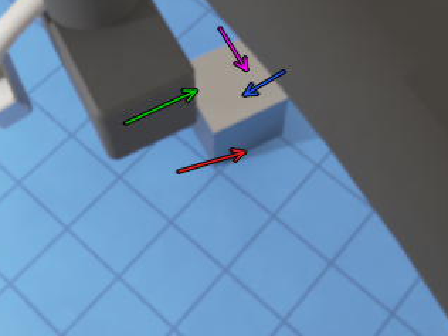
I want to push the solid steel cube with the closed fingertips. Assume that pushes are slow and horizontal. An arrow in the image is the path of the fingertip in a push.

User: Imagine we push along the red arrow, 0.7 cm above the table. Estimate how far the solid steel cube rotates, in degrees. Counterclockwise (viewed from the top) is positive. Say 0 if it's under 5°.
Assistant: 20
